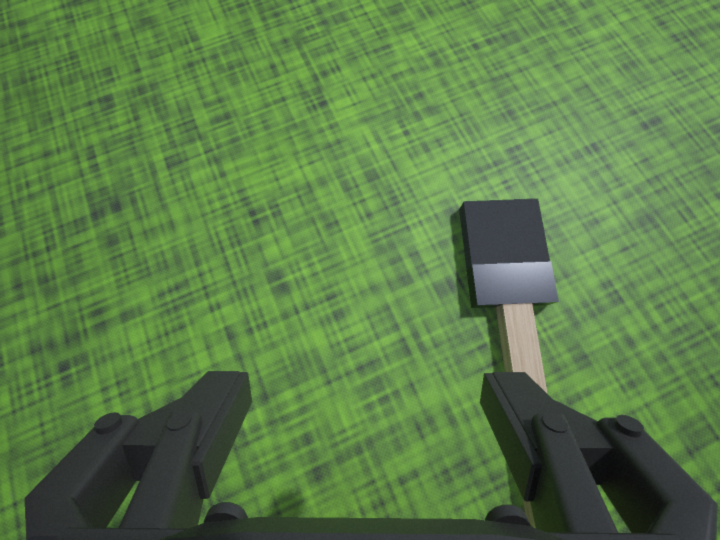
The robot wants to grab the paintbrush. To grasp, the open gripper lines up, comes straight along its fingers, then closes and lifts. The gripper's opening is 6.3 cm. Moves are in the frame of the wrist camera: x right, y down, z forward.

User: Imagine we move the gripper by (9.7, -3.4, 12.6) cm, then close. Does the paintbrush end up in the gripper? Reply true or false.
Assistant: true
